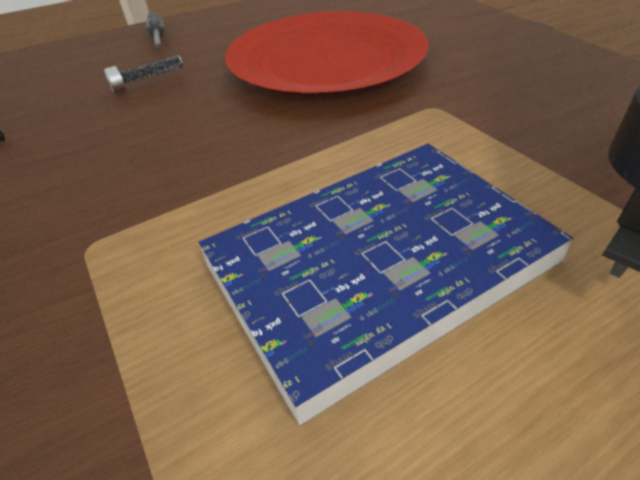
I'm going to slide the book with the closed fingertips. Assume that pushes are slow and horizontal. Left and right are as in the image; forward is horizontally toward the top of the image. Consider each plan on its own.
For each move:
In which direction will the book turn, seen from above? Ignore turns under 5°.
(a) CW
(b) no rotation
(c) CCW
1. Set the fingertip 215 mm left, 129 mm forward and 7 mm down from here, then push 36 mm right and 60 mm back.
b
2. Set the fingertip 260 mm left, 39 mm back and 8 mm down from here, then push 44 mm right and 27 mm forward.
b
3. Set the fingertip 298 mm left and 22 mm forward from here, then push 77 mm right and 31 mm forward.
a
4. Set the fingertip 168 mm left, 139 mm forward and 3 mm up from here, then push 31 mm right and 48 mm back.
a
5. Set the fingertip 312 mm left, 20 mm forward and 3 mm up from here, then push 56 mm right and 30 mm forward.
a
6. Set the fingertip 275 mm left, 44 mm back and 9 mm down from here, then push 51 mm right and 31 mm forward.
b
